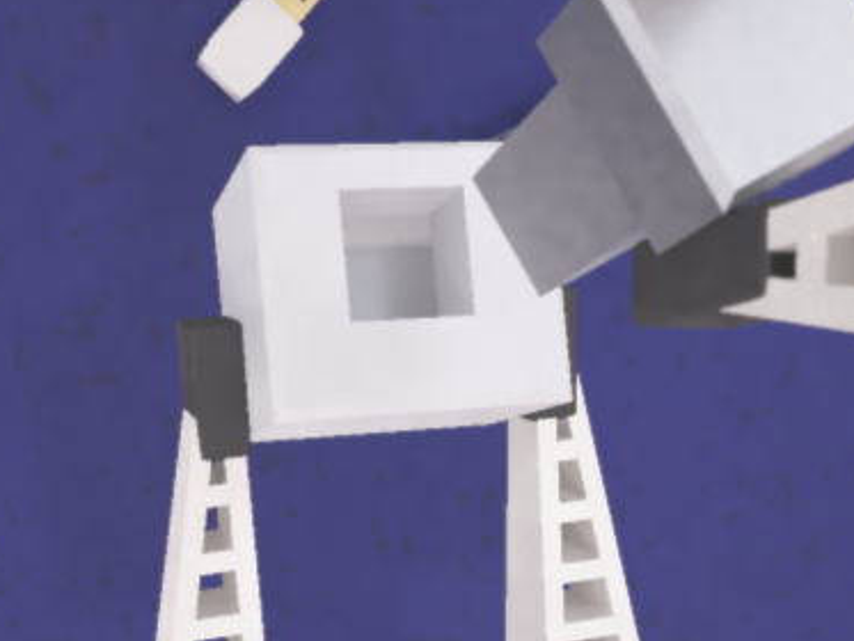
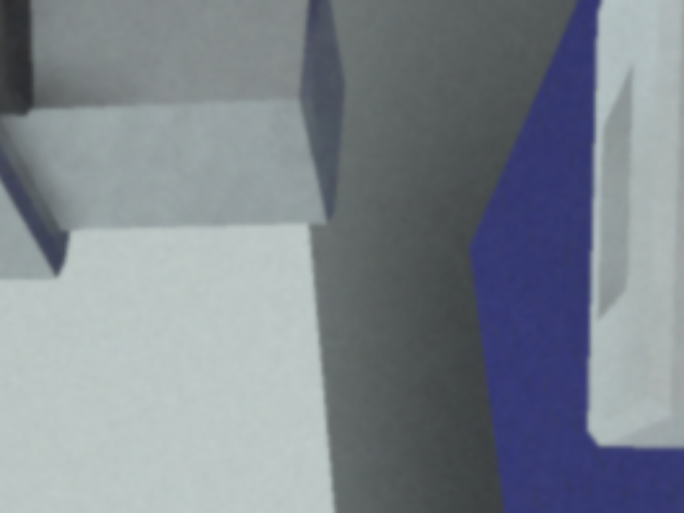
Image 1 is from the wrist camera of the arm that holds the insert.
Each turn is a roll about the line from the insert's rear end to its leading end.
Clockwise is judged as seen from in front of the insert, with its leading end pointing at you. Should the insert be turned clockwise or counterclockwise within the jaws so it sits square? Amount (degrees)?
Counterclockwise, 28.4 deg

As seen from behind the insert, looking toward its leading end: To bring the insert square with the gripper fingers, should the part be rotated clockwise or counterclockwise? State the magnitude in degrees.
Clockwise, 28.4 deg
